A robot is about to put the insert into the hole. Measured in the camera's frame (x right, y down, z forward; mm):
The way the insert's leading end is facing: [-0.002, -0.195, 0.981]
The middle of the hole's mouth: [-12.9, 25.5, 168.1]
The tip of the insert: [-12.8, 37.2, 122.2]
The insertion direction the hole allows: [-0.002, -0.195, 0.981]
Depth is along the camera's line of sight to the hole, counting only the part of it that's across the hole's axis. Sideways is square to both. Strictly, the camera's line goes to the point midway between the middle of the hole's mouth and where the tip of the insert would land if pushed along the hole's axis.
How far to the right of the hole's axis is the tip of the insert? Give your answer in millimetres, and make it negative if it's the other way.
1
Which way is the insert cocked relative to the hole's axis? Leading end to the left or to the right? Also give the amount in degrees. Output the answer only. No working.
0°
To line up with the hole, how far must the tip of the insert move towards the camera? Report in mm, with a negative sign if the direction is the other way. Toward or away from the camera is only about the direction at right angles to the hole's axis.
2
